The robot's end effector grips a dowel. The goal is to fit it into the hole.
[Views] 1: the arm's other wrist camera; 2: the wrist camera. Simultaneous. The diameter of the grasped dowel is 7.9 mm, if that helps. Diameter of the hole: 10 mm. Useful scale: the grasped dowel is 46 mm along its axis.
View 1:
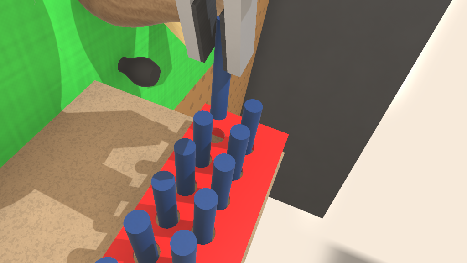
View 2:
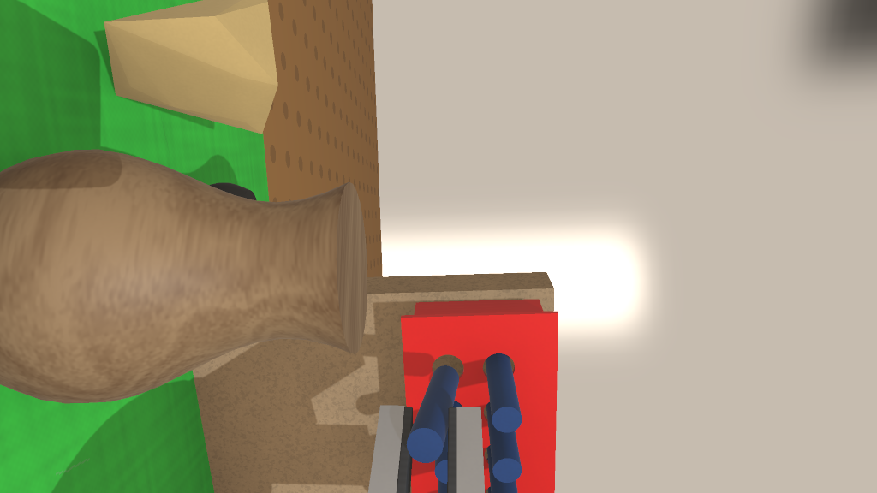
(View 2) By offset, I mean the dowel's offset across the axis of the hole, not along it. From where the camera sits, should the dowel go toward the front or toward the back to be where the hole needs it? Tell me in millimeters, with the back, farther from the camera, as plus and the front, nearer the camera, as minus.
+3 mm
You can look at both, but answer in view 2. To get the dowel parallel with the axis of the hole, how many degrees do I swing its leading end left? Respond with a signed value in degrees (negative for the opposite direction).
5
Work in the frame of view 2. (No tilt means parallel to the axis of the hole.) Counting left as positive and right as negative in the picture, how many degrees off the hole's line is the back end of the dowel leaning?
5°
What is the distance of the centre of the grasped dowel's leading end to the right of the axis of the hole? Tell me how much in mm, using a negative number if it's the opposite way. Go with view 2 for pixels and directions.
-1
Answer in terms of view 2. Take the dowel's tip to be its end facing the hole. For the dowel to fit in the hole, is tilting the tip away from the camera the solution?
No
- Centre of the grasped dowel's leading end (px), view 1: [218, 115]
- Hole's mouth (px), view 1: [215, 135]
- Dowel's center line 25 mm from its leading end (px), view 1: [222, 67]
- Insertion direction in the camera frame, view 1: [-0.11, 0.62, 0.77]
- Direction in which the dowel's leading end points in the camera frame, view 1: [-0.11, 0.77, 0.63]
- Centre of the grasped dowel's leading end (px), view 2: [445, 378]
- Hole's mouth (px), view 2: [447, 369]
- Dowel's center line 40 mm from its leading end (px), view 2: [428, 434]
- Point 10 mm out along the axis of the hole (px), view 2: [447, 385]
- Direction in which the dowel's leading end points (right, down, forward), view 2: [0.11, -0.10, 0.99]
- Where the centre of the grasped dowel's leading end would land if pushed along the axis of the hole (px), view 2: [446, 360]
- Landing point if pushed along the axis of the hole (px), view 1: [216, 130]
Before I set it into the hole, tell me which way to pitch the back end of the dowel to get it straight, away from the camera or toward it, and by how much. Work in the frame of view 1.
Toward the camera by 12°
